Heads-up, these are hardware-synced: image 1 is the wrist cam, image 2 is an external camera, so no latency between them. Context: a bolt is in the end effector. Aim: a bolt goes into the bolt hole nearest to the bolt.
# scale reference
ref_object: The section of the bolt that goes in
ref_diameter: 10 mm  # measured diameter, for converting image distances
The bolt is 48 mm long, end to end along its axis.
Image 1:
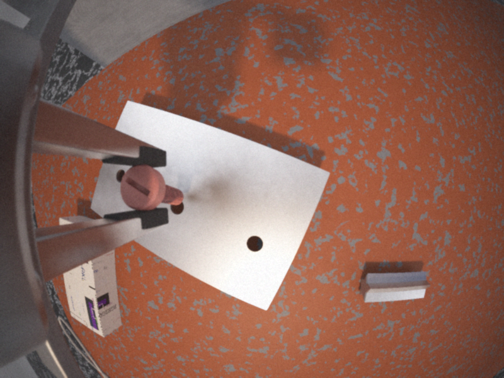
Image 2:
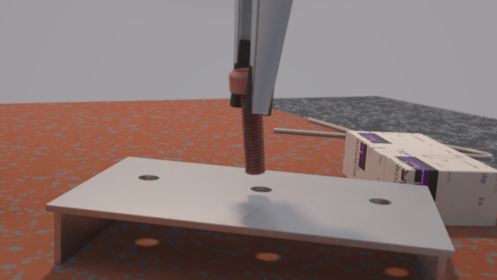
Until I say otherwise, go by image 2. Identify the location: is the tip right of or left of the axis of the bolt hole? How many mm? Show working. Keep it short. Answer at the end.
Tip at (255, 171), bolt hole at (261, 189)
Gap along the axis ≈ 10.4 mm
Pushed straight in, it lands at (254, 193)
Its miss has a component of 7.0 px left
Scale that way ≈ 2.11 px/mm
Offset = 7.0 / 2.11 = 3.3 mm
=> left, 3.3 mm
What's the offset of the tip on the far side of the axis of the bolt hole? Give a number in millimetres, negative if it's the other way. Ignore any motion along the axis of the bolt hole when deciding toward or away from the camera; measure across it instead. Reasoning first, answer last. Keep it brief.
Image 2: tip at (255, 171), bolt hole at (261, 189)
Image 1: tip at (176, 196), bolt hole at (177, 206)
Let g be the gap along the axis, d the offset away from image 2's camera, and s the offset to the right in image 2
s ≈ -3.3 mm
In image 2 it looks 7.9 mm out along the axis: 0.96 g + 0.27 d = 7.9
In image 1 it looks -6.0 mm across the axis (down is positive): 0.93 d - 0.36 s = -6.0
Solving: g = 10.4 mm, d = -7.7 mm
=> -7.7
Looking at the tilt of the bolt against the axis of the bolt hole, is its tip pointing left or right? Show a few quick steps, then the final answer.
Tip at (255, 171)
20 mm back along its center line: (253, 130)
If it were straight, that would be at (258, 129)
The difference has a component of 4.8 px left
At about 2.18 px/mm, that's 4.8 / 2.18 = 2.2 mm
Its rear end leans asin(2.2 / 20) = 6° that way, so its tip points right
=> right
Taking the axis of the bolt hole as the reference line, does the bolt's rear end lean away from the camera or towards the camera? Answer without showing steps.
towards
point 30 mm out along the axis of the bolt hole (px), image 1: (151, 209)
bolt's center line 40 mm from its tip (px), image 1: (145, 188)
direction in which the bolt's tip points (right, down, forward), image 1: [0.00, 0.12, 0.99]
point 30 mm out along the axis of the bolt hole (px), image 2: (265, 127)
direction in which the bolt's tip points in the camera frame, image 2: [0.05, 0.95, 0.31]
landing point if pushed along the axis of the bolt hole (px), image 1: (183, 196)
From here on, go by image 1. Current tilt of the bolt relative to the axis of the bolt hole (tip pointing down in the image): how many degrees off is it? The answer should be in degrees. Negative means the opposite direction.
5
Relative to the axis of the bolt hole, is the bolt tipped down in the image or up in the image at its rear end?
up
